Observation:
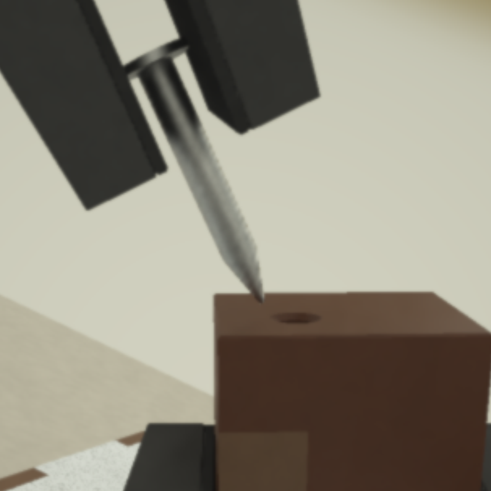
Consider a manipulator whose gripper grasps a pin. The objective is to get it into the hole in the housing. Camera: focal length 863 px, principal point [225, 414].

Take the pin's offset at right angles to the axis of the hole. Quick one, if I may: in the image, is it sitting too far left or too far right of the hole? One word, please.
left

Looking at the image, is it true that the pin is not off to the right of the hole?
Yes

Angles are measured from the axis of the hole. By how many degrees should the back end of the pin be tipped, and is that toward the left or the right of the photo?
25°, toward the right.
